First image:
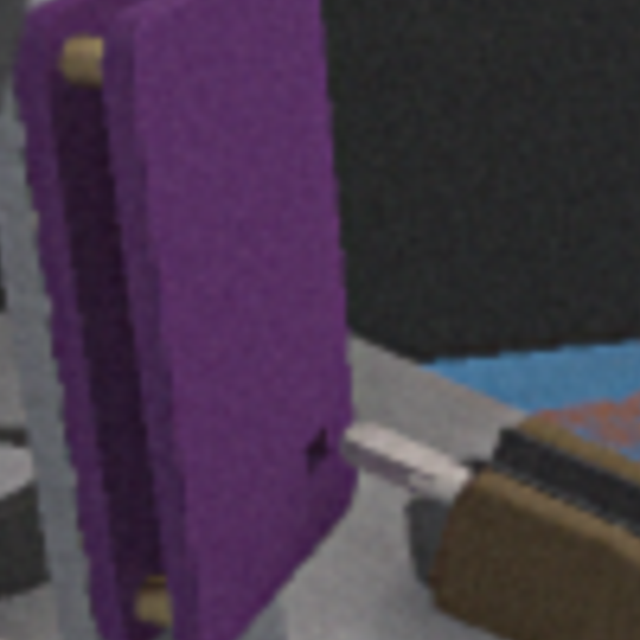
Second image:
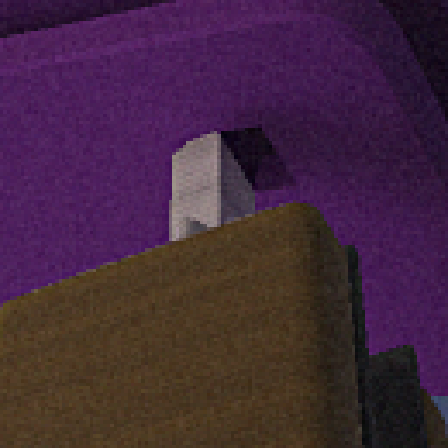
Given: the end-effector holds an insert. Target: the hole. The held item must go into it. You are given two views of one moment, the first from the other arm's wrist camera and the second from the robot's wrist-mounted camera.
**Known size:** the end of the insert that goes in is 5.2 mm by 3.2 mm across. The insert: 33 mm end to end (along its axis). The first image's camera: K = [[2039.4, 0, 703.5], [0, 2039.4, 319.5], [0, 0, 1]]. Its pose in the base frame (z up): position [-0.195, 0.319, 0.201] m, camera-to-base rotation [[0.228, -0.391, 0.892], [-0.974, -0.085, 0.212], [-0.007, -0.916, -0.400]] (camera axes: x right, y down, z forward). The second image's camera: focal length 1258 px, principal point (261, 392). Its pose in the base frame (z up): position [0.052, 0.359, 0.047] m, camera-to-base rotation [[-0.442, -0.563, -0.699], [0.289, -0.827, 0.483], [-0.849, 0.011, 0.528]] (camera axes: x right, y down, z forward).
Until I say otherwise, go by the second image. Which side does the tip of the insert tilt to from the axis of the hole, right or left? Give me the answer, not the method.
left

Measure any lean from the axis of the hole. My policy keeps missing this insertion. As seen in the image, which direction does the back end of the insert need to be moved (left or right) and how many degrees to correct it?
Left, 14 degrees

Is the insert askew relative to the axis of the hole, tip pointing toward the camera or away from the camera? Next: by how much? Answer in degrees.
away, 13°

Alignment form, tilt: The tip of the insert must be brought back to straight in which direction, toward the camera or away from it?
The tip must be brought back 13° toward the camera.

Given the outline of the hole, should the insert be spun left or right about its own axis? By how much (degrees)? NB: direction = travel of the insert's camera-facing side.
left, 2°

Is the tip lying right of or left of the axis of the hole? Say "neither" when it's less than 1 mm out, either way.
left

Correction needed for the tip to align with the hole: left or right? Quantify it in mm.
right, 2.6 mm

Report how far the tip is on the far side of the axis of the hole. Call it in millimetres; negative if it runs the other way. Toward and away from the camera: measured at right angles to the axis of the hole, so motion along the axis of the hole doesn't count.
-2.1

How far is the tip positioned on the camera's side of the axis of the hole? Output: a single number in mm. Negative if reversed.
2.1
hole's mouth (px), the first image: (316, 451)
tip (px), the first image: (347, 437)
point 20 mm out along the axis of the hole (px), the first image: (477, 470)
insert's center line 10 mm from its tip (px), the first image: (423, 471)
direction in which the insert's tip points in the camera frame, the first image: [-0.91, -0.39, 0.10]
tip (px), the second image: (214, 154)
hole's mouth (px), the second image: (254, 160)
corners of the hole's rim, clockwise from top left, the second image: (209, 133), (259, 126), (299, 186), (250, 192)
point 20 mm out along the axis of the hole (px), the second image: (161, 414)
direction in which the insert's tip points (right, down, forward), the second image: [-0.02, -0.80, 0.61]
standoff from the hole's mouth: 2.4 mm
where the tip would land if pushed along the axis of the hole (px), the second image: (225, 127)
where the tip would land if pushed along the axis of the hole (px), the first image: (328, 435)
